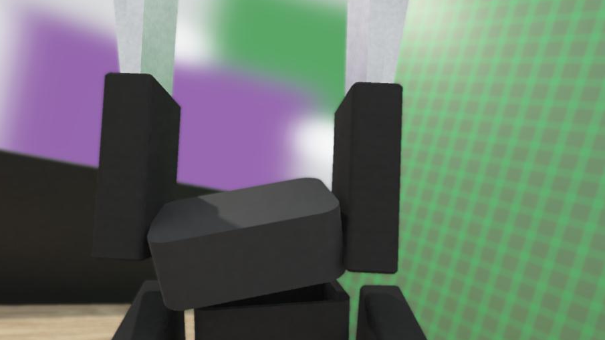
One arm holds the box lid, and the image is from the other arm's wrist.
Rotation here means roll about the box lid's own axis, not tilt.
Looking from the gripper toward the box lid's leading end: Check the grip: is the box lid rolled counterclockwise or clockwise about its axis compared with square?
counterclockwise
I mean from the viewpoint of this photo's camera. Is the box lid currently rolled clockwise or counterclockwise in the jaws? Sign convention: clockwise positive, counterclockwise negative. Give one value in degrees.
-9
